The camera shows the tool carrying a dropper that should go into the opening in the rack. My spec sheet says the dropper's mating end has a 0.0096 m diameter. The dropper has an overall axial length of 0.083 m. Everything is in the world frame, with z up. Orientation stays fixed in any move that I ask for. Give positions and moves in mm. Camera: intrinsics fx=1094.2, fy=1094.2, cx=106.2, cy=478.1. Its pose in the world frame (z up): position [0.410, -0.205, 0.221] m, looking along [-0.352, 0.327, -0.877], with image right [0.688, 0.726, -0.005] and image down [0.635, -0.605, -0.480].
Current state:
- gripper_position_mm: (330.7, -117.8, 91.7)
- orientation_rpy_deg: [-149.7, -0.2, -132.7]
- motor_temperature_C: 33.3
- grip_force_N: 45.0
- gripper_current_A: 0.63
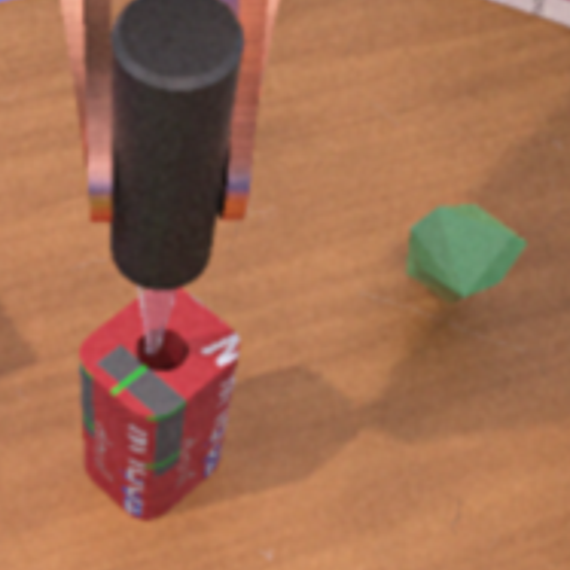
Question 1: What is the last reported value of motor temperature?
33.3 C
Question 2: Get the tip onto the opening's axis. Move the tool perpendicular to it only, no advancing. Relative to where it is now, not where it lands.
(0.8, 1.7, 0.0)
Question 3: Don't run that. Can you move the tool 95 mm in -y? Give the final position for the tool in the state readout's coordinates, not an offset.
(330.7, -212.8, 91.7)
